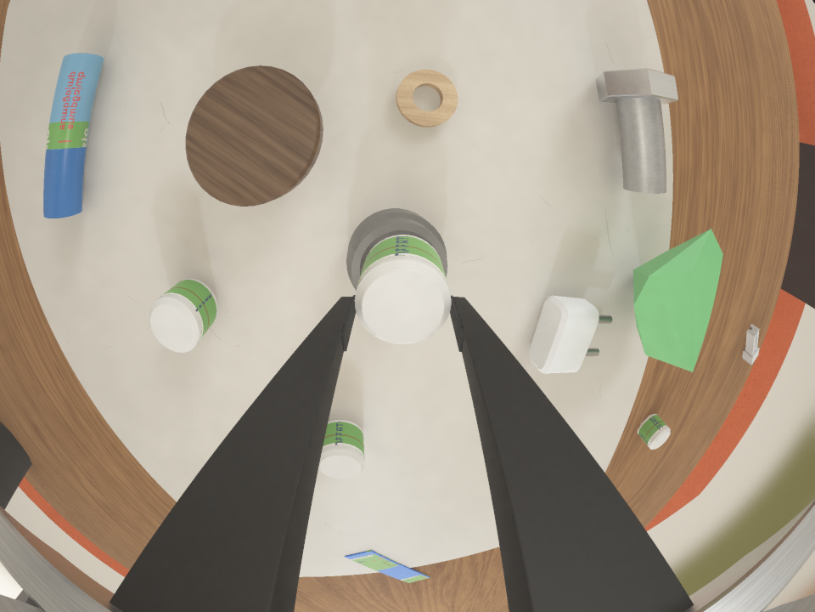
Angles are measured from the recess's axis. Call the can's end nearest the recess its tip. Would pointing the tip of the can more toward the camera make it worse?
Yes
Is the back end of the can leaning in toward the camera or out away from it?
away
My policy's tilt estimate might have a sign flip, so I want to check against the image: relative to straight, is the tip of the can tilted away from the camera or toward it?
The tip is tilted toward the camera.
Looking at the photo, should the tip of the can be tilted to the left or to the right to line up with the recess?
To the left.
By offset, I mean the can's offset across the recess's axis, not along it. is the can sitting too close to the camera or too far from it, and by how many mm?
too close to the camera, 2.5 mm
